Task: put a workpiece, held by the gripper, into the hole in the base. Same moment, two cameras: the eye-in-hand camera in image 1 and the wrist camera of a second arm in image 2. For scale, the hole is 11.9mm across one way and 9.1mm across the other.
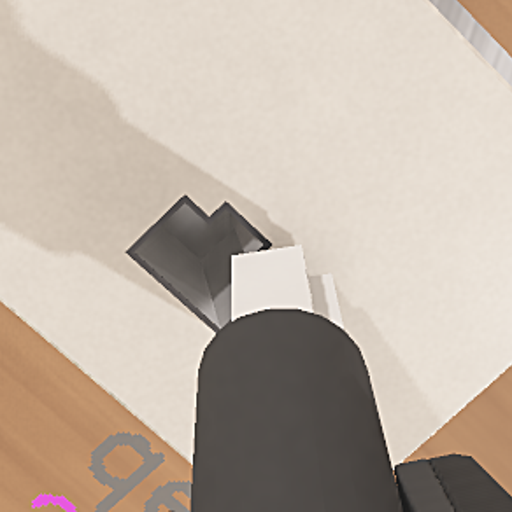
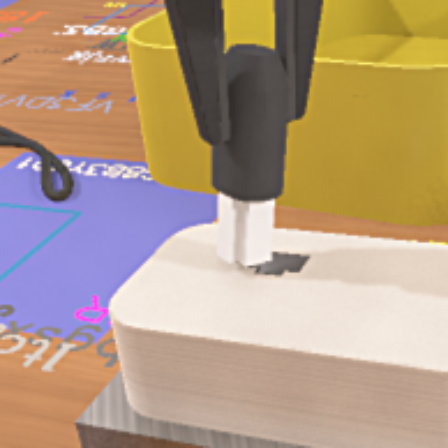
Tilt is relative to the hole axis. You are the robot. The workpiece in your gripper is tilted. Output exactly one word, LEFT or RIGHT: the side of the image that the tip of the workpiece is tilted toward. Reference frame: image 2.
LEFT
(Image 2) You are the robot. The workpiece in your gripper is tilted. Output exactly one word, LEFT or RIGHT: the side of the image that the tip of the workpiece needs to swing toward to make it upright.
RIGHT
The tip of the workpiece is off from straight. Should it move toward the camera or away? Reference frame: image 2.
away
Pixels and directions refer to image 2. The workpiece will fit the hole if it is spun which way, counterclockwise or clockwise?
counterclockwise
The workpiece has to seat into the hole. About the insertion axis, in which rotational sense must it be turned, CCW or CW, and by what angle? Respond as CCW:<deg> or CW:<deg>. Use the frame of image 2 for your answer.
CCW:33
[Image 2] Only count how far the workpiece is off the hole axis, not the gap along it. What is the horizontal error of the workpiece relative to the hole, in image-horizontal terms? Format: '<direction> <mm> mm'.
left 7.5 mm
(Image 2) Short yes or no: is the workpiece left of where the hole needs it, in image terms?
Yes
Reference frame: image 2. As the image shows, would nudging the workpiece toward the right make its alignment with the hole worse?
No
